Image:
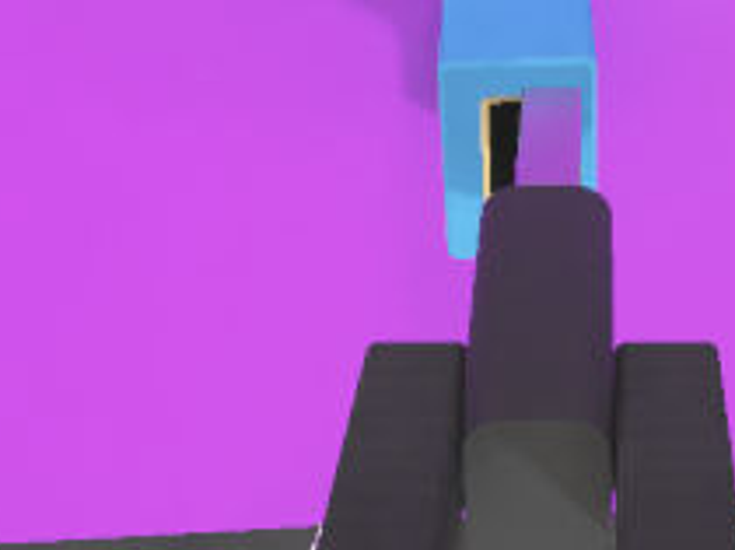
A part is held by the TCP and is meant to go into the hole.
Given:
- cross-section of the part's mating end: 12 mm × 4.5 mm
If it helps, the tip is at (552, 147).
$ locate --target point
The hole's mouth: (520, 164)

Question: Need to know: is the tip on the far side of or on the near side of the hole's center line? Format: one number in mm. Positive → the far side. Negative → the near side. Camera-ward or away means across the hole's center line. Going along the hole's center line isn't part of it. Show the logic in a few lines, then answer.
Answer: Tip at (552, 147), hole at (520, 164)
Gap along the axis ≈ 0.3 mm
Pushed straight in, it lands at (552, 145)
Its miss has a component of 17.6 px to the near side
Scale that way ≈ 10.13 px/mm
Offset = 17.6 / 10.13 = 1.7 mm
Answer: -1.7

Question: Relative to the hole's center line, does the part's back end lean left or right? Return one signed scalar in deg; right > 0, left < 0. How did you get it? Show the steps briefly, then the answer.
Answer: Tip at (552, 147)
30 mm back along its center line: (538, 500)
If it were straight, that would be at (569, 499)
The difference has a component of 31.1 px left
At about 17.21 px/mm, that's 31.1 / 17.21 = 1.8 mm
Its back end leans asin(1.8 / 30) = 3° that way, so its tip points right
Answer: -3

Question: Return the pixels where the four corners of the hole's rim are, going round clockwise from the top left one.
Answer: (487, 102), (549, 100), (551, 223), (492, 225)

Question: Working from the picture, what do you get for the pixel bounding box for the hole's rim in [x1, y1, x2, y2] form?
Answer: [487, 100, 551, 225]

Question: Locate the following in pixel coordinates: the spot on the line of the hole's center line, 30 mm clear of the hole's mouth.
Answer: (525, 518)
